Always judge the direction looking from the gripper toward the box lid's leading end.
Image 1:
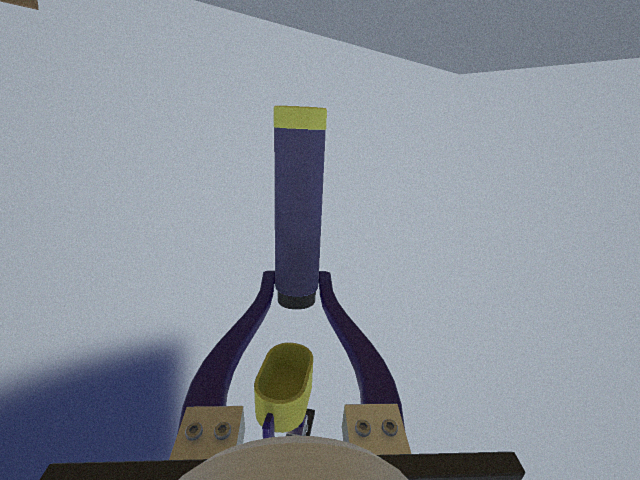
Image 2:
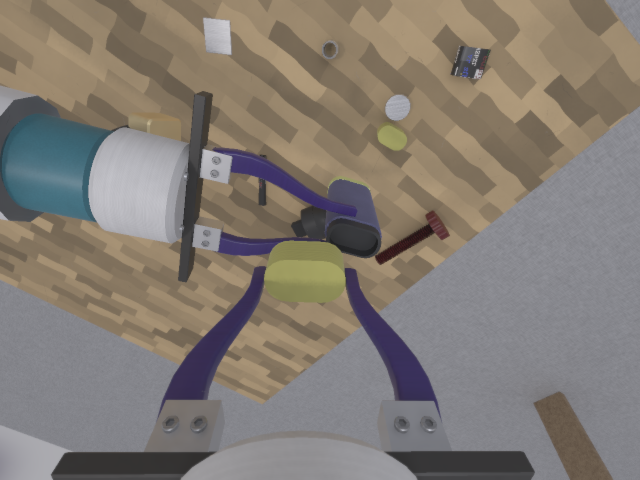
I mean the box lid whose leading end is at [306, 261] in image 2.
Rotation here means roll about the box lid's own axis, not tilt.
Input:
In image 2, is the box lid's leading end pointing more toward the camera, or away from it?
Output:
away
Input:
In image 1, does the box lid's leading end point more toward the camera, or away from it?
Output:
toward
